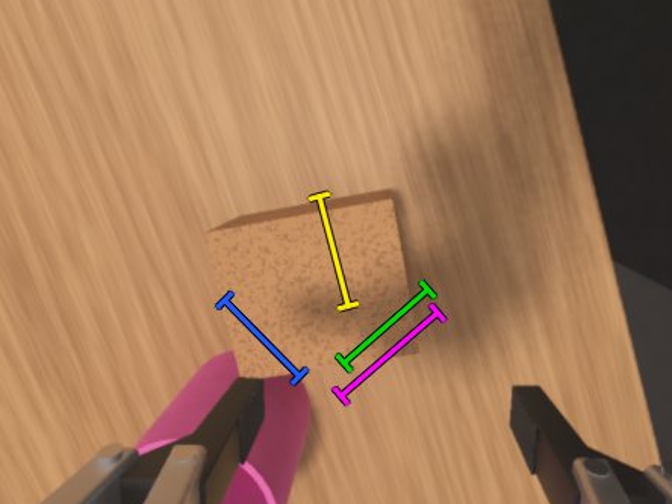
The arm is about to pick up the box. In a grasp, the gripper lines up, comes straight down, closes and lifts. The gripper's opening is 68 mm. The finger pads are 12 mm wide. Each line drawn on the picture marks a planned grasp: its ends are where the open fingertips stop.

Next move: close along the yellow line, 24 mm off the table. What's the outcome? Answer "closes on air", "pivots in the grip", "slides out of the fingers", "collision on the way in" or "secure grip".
collision on the way in
